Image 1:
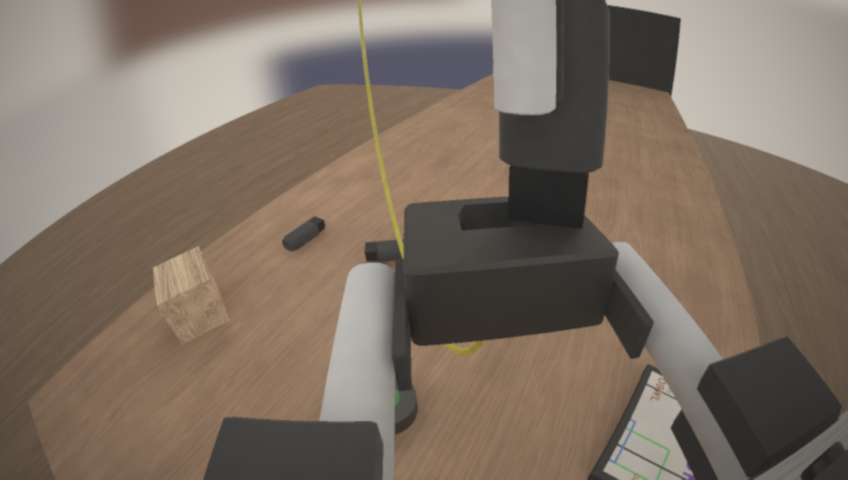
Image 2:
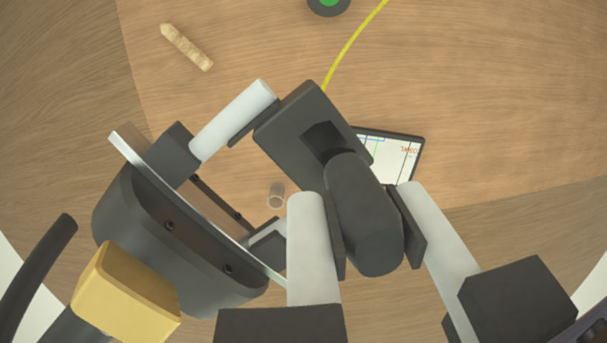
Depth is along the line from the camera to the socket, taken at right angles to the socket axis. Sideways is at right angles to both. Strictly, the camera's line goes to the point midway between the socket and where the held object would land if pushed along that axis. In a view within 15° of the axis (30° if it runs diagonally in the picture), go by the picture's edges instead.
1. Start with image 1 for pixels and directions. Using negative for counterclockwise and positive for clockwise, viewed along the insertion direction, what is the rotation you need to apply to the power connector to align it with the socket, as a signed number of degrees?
-24°
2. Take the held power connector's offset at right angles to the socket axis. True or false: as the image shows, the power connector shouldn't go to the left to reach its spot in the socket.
False
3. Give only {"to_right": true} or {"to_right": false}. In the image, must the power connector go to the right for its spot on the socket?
{"to_right": false}
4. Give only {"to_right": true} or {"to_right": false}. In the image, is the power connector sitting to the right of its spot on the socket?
{"to_right": true}
